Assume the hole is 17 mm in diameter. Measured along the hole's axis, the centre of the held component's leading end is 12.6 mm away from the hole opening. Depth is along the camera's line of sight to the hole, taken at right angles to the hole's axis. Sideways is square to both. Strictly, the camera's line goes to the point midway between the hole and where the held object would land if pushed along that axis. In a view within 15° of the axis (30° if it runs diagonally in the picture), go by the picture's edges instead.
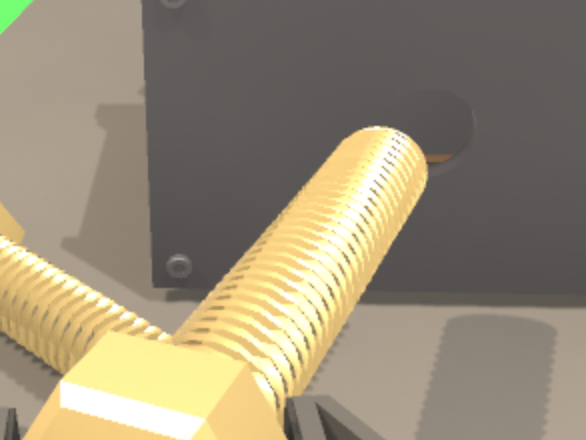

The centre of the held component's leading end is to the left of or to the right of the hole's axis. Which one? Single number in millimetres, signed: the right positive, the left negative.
-8.6
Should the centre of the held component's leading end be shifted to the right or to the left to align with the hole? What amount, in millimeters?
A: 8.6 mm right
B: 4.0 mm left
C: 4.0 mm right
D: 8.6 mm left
A
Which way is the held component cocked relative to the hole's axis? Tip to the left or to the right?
right
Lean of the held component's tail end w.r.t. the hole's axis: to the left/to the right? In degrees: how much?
left, 17.0°
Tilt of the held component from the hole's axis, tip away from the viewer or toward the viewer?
away
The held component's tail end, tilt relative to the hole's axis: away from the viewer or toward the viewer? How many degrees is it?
toward, 12.4°
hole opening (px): [425, 134]
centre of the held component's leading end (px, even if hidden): [380, 170]
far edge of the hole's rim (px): [436, 175]
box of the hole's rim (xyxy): [375, 89, 477, 177]
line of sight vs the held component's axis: 23.9°
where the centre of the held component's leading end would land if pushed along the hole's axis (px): [372, 137]
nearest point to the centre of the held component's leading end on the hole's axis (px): [436, 167]
